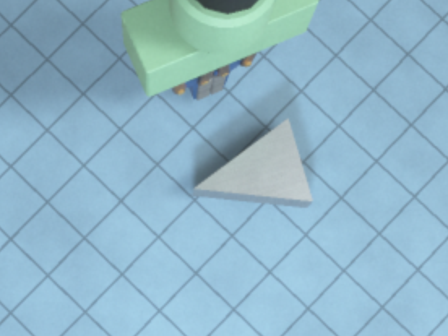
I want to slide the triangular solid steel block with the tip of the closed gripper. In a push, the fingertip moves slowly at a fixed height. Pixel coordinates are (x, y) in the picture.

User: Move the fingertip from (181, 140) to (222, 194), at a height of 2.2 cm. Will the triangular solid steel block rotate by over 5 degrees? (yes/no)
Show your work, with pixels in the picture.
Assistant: In the picture, it goes mostly down.
The center of mass is at (262, 173).
The push's line passes left of the center of mass.
Pushing down, left of the center of mass, turns it counterclockwise.
Answer: yes
